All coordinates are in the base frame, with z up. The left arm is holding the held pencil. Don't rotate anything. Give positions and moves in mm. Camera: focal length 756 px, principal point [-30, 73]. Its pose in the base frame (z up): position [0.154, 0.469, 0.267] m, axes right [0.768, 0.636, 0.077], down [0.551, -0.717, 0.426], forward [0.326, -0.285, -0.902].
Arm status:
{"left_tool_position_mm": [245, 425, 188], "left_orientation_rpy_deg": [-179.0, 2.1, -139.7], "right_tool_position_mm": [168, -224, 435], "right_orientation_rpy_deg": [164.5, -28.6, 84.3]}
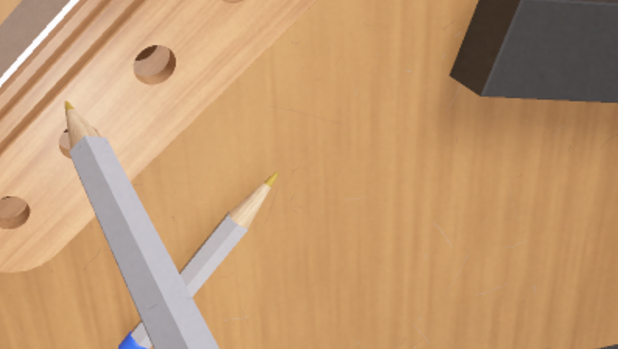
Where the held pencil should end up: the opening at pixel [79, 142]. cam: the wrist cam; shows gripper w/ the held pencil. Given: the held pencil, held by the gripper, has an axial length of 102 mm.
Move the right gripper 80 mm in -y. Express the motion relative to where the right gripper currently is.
[0, -80, 0]
